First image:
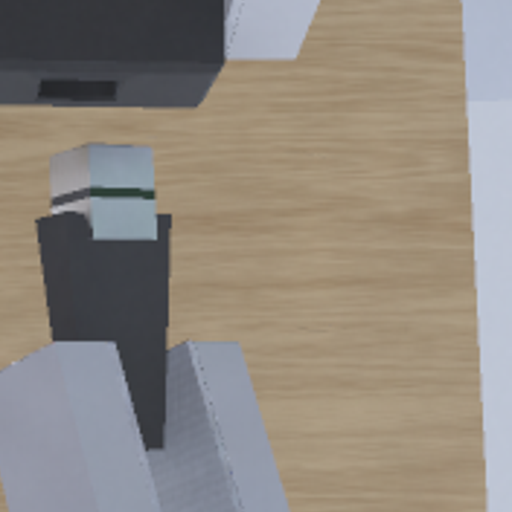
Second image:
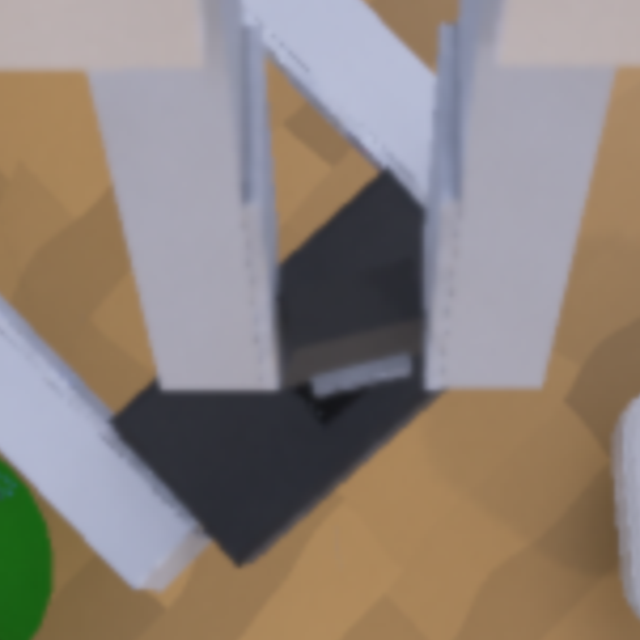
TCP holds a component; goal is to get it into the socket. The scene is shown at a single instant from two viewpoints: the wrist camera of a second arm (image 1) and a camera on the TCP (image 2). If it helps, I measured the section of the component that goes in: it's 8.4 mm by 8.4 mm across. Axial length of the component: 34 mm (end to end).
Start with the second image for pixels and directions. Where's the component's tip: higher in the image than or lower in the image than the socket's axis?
Higher

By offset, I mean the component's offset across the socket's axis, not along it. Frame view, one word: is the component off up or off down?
up

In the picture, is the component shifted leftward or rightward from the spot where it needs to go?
It's shifted rightward.

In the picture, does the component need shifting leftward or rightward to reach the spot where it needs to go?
It needs shifting leftward.

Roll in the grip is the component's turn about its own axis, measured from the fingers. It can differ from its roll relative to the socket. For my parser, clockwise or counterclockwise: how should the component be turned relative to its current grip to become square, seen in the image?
clockwise

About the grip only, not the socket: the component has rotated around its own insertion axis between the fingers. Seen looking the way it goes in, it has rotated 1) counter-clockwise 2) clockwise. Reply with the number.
1

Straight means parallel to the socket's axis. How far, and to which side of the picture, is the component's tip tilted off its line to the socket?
4° to the left

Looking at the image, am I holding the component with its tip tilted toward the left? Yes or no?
Yes

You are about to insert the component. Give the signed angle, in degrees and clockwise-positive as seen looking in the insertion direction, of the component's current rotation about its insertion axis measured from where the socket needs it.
+28°

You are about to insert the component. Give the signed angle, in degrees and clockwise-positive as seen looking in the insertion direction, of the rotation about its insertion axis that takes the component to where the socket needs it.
-28°
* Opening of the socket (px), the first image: [78, 90]
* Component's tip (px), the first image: [100, 150]
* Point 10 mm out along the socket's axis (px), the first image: [78, 178]
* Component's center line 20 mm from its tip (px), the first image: [109, 328]
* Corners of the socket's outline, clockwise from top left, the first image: [41, 80], [121, 81], [114, 100], [38, 99]
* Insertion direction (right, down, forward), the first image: [0.00, -0.99, 0.13]
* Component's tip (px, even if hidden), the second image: [351, 339]
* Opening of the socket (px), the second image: [329, 354]
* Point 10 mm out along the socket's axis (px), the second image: [321, 348]
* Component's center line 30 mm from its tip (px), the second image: [351, 308]
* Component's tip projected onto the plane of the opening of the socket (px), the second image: [356, 343]
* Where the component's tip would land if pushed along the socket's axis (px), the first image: [100, 92]

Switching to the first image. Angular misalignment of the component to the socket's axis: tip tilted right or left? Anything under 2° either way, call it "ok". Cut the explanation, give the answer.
Left

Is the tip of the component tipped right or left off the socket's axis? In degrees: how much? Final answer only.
Left, 3°
